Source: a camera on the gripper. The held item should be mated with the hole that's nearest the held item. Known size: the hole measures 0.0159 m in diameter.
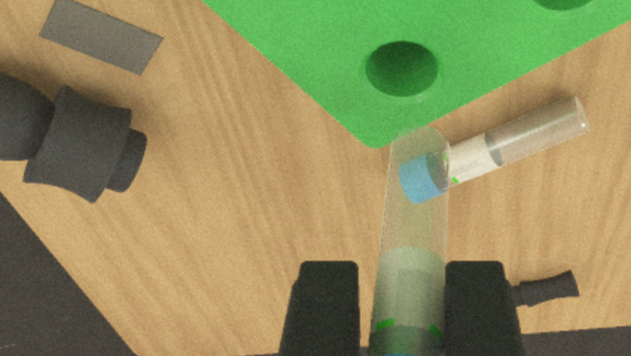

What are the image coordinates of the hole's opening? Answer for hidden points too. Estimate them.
(401, 74)
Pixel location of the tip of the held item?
(420, 145)
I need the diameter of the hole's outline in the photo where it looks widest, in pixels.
74 px
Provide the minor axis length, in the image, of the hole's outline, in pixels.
55 px
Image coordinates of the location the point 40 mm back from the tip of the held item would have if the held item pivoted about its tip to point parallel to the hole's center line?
(424, 309)
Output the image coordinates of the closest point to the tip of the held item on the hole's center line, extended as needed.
(401, 112)
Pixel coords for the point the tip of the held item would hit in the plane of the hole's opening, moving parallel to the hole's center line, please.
(419, 106)
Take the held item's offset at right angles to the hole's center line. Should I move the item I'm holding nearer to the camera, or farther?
I should move it nearer.
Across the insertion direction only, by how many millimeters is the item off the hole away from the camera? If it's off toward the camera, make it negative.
+9.8 mm
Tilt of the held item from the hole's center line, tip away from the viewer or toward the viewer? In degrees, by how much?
Away, 1 degree
